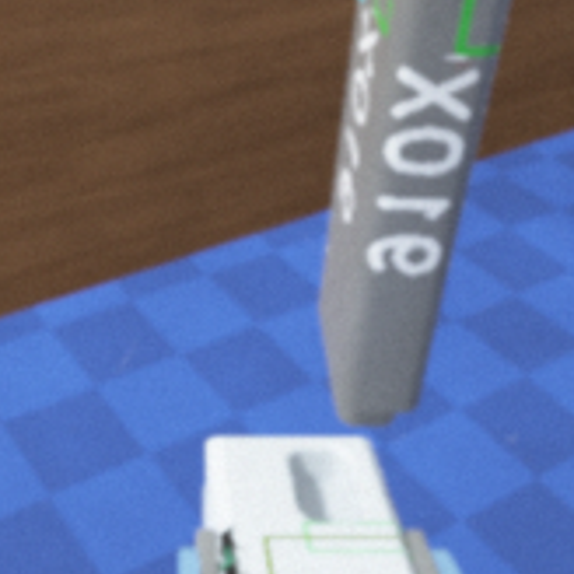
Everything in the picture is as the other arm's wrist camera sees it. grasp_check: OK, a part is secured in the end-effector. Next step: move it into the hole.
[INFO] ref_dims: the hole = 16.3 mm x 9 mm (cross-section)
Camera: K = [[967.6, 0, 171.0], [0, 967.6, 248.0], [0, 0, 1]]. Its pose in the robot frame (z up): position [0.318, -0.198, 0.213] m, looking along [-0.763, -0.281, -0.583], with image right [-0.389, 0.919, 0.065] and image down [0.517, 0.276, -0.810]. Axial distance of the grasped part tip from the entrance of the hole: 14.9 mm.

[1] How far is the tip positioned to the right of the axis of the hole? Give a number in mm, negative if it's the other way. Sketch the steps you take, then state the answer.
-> Tip at (359, 387), hole at (326, 482)
Gap along the axis ≈ 14.9 mm
Pushed straight in, it lands at (349, 480)
Its miss has a component of 22.9 px to the right
Scale that way ≈ 7.46 px/mm
Offset = 22.9 / 7.46 = 3.1 mm
Answer: +3.1

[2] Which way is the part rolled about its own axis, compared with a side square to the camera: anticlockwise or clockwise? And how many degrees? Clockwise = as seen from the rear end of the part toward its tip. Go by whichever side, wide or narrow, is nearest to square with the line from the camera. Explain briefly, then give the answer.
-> Across its tip, its midline runs from (331, 386) to (387, 387)
Square to the camera, that would run from (331, 381) to (388, 392)
So it's rolled about 15° anticlockwise
Answer: Anticlockwise, 15°

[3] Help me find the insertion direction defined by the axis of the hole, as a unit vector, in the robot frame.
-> [0.18, 0.13, -0.98]

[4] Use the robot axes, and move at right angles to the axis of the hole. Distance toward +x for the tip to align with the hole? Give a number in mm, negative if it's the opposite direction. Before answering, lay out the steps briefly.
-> Move to the right ≈ -3.1 mm, along [-0.18, 0.98, 0.09]
Move further from the camera ≈ -1.2 mm, along [-0.97, -0.16, -0.20]
x: -3.1 × -0.18 + -1.2 × -0.97 = 1.7 mm
Answer: +1.7

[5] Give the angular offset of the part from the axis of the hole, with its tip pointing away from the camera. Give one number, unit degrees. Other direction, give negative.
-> +12

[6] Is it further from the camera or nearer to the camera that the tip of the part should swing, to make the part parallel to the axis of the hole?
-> Nearer

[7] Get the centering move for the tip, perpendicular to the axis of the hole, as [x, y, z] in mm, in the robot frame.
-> [1.7, -2.8, 0.0]

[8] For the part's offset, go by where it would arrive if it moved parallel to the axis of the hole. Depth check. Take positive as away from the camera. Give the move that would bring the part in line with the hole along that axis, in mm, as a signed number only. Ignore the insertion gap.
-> -1.2

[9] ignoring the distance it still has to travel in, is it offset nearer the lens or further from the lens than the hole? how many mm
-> further from the lens, 1.2 mm
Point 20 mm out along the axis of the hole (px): (338, 354)
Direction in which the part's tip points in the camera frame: [-0.01, 0.81, 0.59]
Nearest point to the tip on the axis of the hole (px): (335, 389)
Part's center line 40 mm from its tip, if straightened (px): (392, 86)
